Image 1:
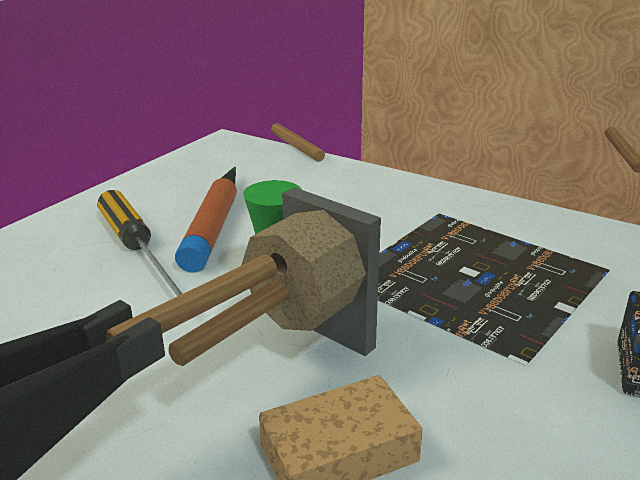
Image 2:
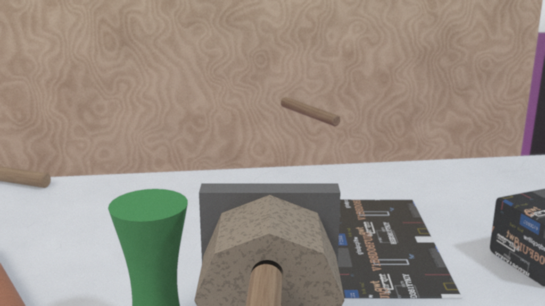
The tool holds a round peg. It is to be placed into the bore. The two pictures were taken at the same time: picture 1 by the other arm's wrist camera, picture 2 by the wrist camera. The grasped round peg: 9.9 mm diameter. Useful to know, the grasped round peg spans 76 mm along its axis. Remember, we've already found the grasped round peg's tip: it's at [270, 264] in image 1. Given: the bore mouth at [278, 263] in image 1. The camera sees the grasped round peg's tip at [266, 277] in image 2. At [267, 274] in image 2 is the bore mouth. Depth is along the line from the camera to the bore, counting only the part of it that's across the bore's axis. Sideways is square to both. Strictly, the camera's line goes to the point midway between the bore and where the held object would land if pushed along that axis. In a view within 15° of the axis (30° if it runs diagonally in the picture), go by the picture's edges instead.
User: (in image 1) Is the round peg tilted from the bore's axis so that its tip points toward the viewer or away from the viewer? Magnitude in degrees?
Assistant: toward, 1°
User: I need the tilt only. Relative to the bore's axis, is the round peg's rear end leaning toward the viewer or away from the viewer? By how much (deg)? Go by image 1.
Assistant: away, 1°
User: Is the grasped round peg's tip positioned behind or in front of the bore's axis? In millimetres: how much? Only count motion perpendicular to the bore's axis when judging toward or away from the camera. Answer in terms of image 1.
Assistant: in front, 1.0 mm
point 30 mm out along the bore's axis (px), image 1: [226, 294]
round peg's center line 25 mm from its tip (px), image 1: [224, 287]
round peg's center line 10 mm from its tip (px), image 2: [264, 294]
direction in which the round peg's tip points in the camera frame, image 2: [0.05, -0.31, 0.95]
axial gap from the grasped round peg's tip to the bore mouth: 4.7 mm
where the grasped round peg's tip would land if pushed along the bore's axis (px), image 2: [266, 269]
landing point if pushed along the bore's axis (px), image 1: [277, 260]
